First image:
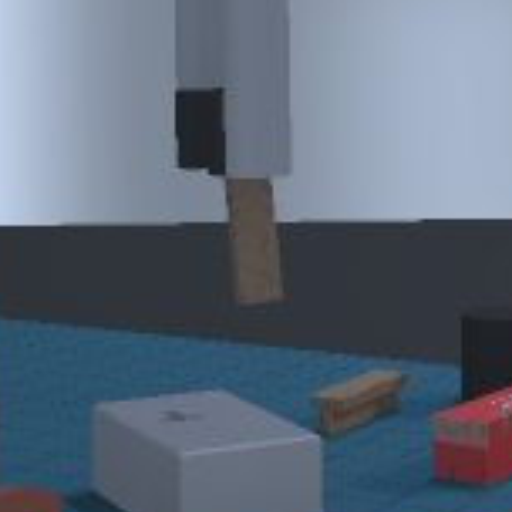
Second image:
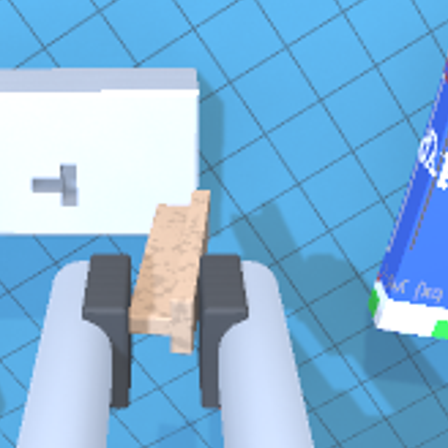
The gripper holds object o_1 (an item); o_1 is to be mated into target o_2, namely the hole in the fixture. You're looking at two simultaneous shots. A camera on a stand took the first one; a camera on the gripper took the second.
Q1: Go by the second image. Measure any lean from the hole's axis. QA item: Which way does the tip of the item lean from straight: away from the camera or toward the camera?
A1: The tip leans 3° toward the camera.
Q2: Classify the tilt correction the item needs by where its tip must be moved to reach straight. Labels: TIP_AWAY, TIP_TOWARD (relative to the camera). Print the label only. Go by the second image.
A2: TIP_AWAY
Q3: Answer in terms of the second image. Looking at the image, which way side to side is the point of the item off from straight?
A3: Right
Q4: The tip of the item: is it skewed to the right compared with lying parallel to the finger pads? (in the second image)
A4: yes
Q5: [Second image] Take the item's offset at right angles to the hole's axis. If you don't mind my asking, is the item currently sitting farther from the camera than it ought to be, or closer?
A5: closer
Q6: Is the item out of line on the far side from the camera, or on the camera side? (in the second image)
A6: On the camera side, 11 mm.
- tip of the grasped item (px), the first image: (253, 301)
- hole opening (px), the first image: (175, 415)
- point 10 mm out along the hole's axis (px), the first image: (174, 372)
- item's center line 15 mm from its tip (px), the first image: (246, 233)
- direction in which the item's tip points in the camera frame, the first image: [0.10, 0.99, -0.09]
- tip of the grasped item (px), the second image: (183, 212)
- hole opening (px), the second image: (54, 185)
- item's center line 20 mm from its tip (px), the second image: (173, 264)
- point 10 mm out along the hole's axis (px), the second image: (49, 202)
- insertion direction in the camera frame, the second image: [0.00, -0.36, 0.93]
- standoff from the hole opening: 30 mm
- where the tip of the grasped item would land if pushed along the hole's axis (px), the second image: (180, 156)
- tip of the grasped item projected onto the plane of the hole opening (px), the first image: (254, 438)
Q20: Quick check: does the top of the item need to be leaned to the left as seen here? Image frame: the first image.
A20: No.
